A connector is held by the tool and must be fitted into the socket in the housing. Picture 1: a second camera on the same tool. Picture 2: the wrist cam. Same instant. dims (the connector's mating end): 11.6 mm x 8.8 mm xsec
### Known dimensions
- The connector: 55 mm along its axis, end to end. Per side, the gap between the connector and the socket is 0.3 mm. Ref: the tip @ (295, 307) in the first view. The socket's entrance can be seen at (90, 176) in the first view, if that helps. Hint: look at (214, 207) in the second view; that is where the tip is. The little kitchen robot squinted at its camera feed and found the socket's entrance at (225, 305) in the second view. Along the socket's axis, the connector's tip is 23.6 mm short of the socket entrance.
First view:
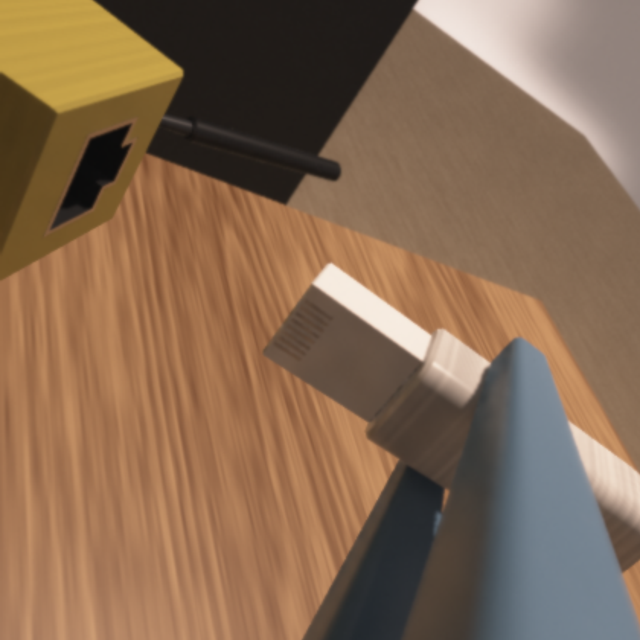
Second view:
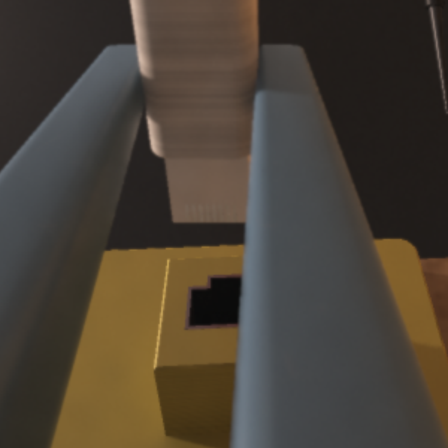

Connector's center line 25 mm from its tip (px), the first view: (465, 423)
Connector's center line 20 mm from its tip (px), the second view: (205, 103)
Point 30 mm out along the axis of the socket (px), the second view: (215, 177)
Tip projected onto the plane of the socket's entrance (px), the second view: (221, 304)
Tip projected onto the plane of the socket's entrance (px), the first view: (94, 170)
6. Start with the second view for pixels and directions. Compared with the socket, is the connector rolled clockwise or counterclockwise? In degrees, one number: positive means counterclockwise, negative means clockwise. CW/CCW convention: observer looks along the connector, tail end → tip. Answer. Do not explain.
-3
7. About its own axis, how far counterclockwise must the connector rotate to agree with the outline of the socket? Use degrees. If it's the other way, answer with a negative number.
3
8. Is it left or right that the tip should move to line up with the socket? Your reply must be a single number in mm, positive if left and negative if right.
-1
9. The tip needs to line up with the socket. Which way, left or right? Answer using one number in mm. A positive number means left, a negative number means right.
-1
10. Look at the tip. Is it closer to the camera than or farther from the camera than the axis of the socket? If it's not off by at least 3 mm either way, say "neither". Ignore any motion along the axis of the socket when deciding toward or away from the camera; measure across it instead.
neither
